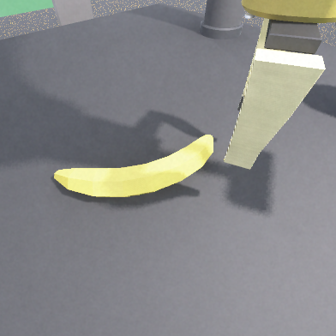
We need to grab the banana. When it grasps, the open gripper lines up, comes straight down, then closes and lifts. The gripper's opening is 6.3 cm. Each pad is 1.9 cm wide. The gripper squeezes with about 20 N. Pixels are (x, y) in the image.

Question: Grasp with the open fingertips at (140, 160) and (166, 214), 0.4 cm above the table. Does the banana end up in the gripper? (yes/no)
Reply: yes
